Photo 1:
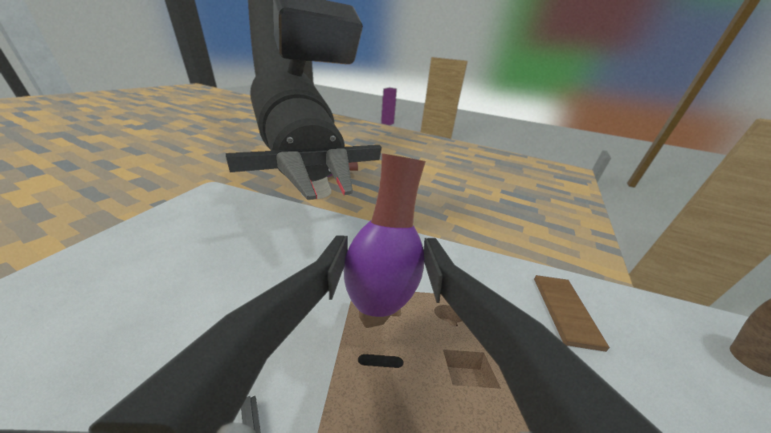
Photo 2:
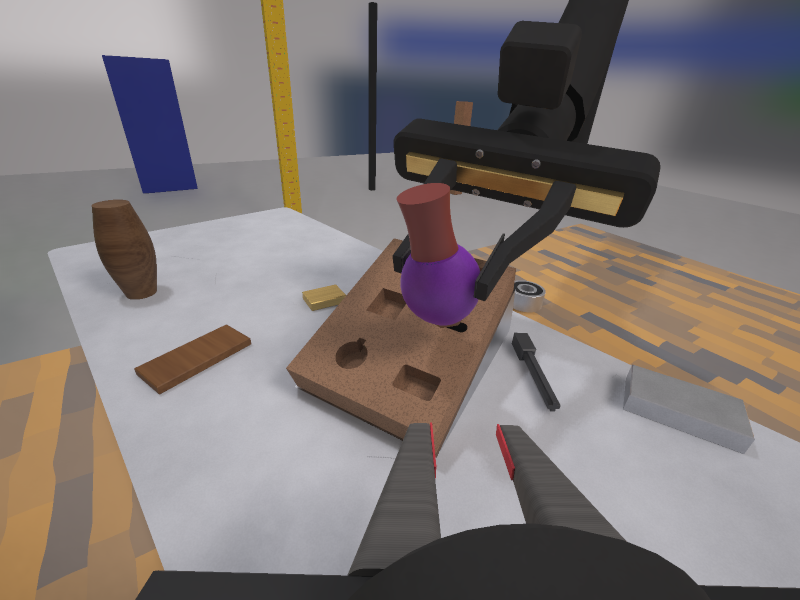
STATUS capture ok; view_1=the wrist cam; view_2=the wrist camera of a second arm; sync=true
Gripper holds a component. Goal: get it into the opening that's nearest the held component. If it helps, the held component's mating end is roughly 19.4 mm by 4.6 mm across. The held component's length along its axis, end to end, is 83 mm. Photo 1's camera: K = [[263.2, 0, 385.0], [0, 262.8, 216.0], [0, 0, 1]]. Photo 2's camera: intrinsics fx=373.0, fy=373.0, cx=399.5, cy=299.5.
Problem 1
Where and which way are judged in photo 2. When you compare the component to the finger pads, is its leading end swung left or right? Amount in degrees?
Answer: right, 8°
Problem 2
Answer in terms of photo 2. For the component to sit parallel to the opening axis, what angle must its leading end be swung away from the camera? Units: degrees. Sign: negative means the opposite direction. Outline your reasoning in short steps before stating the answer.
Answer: Leading end at [449, 325]
50 mm back along its center line: [435, 256]
If it were straight, that would be at [445, 256]
The difference has a component of 0.7 px away from the camera
At about 1.44 px/mm, that's 0.7 / 1.44 = 0.5 mm
Its back end leans asin(0.5 / 50) = 1° that way, so its leading end points toward the camera
So: 1
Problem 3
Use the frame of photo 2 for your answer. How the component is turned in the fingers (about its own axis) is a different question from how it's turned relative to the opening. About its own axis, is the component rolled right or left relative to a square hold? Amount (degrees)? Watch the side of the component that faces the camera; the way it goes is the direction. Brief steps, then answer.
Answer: Across its leading end, its midline runs from [439, 326] to [458, 323]
Square in the fingers, that would run from [440, 322] to [458, 327]
So it's rolled about 31° right
So: right, 31°
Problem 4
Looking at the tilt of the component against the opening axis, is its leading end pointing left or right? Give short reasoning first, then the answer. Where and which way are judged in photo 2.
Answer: Leading end at [449, 325]
50 mm back along its center line: [435, 256]
If it were straight, that would be at [445, 256]
The difference has a component of 10.2 px left
At about 2.2 px/mm, that's 10.2 / 2.2 = 4.6 mm
Its back end leans asin(4.6 / 50) = 5° that way, so its leading end points right
So: right
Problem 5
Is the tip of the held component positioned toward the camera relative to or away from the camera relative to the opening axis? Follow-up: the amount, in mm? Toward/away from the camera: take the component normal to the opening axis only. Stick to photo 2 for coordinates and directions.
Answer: toward, 10.8 mm
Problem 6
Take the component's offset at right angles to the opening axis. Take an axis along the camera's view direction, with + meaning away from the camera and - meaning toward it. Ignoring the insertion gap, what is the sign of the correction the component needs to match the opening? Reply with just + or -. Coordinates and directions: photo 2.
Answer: +
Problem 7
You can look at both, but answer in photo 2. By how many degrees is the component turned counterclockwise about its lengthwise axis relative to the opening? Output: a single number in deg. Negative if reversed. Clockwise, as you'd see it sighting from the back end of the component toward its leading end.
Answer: 31
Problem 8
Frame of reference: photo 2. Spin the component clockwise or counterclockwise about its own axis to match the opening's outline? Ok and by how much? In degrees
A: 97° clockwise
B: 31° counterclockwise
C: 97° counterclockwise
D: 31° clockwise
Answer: D
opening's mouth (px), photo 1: [380, 360]
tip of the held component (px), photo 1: [374, 324]
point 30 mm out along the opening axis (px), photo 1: [385, 304]
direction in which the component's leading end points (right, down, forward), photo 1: [-0.17, 0.96, 0.21]
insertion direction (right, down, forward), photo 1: [-0.08, 0.97, 0.24]
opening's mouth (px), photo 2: [449, 323]
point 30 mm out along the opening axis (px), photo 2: [448, 288]
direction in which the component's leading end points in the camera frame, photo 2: [0.22, 0.68, 0.70]
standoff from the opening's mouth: 12.1 mm
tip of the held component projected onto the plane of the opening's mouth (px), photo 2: [449, 338]
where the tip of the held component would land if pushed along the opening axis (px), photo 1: [372, 345]
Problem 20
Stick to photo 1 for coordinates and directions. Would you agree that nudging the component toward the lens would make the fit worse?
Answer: No
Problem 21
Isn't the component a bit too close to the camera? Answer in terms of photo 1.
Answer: No
